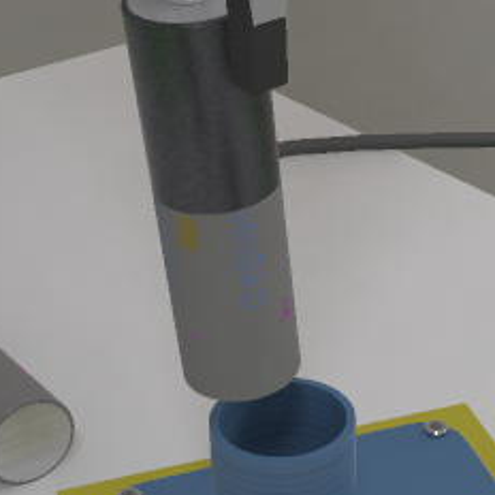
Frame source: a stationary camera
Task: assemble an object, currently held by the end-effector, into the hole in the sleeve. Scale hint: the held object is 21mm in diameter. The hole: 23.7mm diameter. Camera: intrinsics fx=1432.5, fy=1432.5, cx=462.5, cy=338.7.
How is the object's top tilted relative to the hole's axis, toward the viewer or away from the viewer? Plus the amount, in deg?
Toward, 3°
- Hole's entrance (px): (282, 418)
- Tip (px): (242, 366)
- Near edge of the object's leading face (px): (243, 402)
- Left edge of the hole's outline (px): (217, 421)
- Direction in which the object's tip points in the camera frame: [0.02, 0.81, 0.59]
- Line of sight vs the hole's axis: 54°
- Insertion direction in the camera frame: [-0.04, 0.84, 0.54]
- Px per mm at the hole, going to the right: 5.5
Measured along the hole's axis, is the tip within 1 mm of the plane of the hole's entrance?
No
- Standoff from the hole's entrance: 11.7 mm
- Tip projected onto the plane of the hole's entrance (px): (245, 419)
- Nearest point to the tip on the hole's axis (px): (280, 365)
